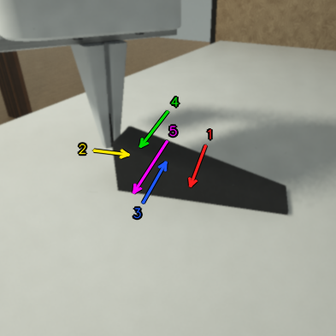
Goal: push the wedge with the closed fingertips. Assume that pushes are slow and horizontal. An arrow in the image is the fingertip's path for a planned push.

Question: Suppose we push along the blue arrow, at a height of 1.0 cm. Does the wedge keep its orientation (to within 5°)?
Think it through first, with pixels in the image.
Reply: The push goes from (143, 202) to (165, 162).
In the image, it goes mostly up.
The center of mass is at (180, 172).
The push's line passes left of the center of mass.
Pushing up, left of the center of mass, turns it clockwise.
Answer: No
